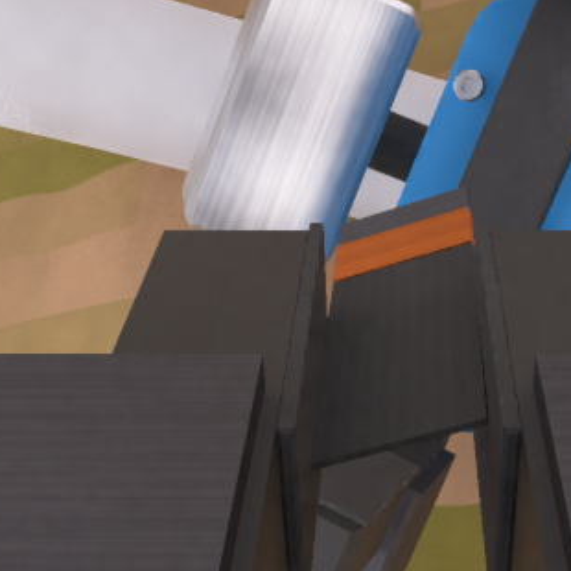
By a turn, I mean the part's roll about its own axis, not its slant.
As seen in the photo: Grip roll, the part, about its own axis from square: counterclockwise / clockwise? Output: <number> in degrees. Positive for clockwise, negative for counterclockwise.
-20
